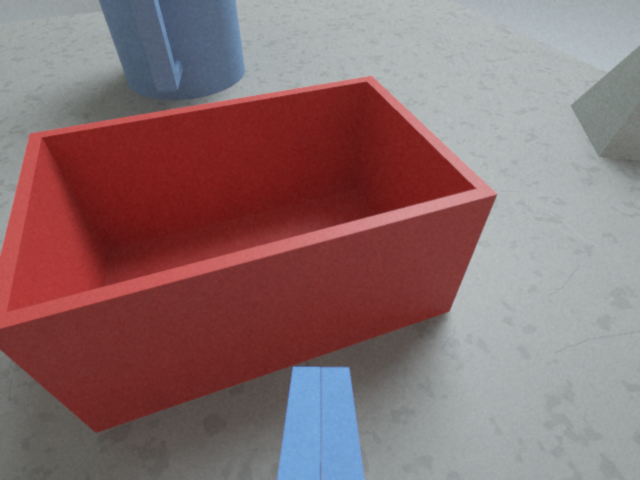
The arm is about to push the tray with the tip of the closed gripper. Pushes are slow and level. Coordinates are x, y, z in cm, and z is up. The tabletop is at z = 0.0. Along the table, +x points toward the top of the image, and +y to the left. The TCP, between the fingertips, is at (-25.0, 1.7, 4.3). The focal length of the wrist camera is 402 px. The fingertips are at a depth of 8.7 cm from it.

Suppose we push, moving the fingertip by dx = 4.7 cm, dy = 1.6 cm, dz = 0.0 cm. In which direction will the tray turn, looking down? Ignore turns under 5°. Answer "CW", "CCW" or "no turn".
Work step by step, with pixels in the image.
The push goes from (321, 400) to (266, 243).
In the image, it goes mostly up.
The center of mass is at (255, 240). Projected to the push's height, it's at (248, 198).
The push's line passes through the center of mass.
Pushing up, through the center of mass, slides it with almost no turn.
Answer: no turn
